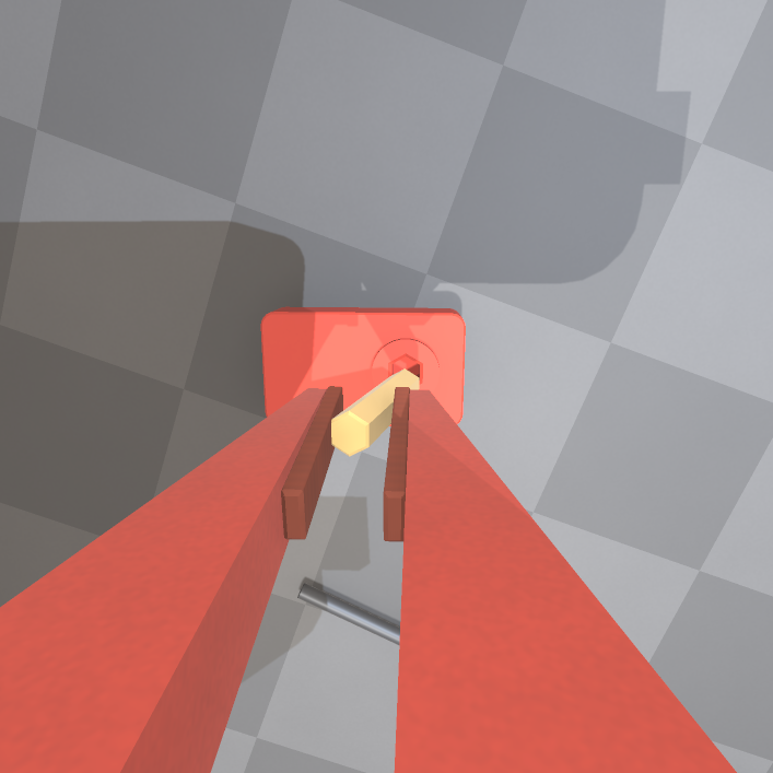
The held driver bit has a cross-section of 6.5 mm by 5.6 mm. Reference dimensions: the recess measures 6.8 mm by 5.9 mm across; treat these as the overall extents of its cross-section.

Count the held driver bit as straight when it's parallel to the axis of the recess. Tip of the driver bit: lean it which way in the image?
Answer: Left
